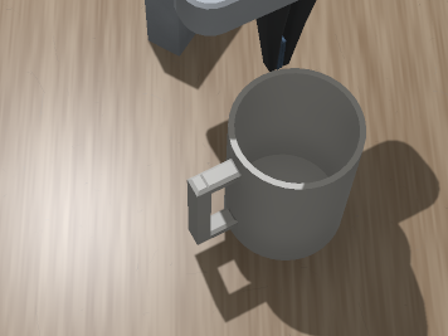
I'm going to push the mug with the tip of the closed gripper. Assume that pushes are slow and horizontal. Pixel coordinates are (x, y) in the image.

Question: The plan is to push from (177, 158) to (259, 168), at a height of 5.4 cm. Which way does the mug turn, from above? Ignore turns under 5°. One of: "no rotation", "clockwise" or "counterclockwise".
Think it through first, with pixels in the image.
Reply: In the image, it goes mostly right.
The center of mass is at (279, 178). Projected to the push's height, it's at (280, 171).
The push's line passes through the center of mass.
Pushing right, through the center of mass, slides it with almost no turn.
Answer: no rotation
